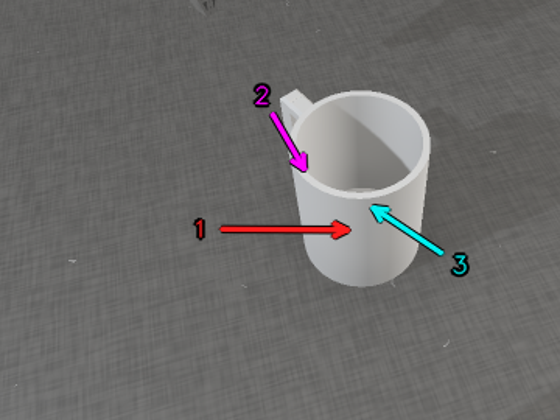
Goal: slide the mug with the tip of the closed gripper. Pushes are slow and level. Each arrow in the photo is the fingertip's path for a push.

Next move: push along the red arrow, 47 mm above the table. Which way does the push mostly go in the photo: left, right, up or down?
right

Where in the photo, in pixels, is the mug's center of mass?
(353, 191)

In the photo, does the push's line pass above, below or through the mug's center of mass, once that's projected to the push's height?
Below it

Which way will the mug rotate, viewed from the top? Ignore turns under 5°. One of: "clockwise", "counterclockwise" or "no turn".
counterclockwise
